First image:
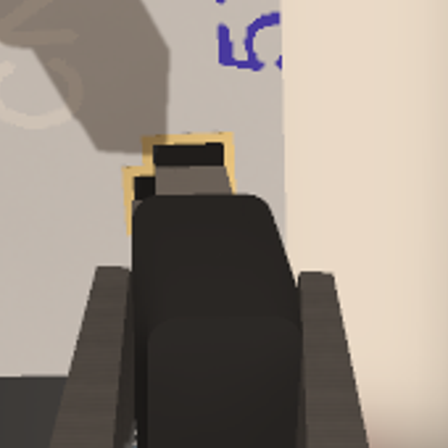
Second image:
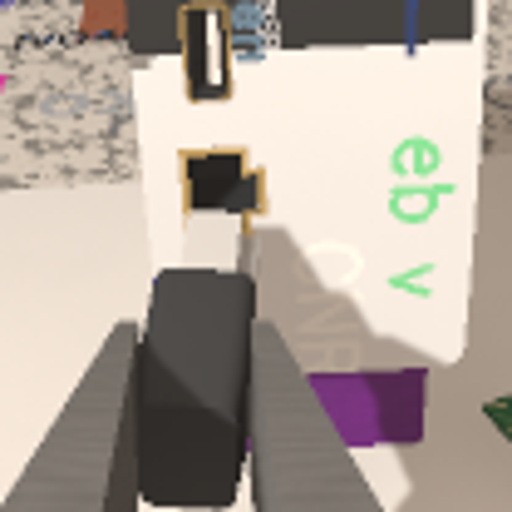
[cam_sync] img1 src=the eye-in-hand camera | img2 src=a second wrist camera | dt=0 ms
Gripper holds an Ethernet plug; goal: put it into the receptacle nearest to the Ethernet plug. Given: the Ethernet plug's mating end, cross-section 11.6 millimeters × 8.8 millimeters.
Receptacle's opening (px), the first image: (190, 198)
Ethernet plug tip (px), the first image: (189, 223)
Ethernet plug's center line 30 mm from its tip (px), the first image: (215, 375)
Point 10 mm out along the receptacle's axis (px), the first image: (189, 240)
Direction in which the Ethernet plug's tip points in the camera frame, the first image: [-0.08, -0.32, 0.94]
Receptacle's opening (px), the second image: (216, 194)
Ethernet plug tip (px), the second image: (215, 248)
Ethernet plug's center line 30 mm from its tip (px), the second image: (192, 416)
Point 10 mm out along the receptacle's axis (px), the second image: (215, 235)
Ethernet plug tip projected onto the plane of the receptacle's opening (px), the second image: (216, 206)
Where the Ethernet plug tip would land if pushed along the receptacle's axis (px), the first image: (190, 182)
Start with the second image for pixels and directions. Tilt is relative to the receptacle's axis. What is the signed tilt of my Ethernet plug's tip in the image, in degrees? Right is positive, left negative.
4°
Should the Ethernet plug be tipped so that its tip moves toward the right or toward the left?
Its tip should move toward the left.
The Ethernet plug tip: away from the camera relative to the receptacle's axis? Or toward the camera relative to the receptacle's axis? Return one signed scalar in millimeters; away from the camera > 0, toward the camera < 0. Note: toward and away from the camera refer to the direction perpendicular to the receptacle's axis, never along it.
2
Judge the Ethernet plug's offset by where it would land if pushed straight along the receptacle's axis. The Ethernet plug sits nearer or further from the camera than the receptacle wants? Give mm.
Further, 2 mm.
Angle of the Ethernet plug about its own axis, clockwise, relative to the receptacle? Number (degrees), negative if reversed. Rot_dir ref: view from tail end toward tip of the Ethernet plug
4
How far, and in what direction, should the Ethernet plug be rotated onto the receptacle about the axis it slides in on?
4 degrees counterclockwise
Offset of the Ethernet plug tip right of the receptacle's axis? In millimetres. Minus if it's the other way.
0
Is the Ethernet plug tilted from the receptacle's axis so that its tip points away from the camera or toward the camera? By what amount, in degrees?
Toward, 3 degrees
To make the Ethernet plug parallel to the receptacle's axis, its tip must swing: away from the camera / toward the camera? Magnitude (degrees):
Away, 3 degrees
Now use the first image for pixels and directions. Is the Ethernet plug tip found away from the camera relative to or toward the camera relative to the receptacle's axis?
Toward
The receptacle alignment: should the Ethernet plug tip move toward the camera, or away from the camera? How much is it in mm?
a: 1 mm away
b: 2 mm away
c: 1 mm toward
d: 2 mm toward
b
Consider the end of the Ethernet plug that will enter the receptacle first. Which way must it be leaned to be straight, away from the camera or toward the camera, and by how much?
Toward the camera, 3°
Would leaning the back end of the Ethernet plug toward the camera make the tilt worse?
Yes
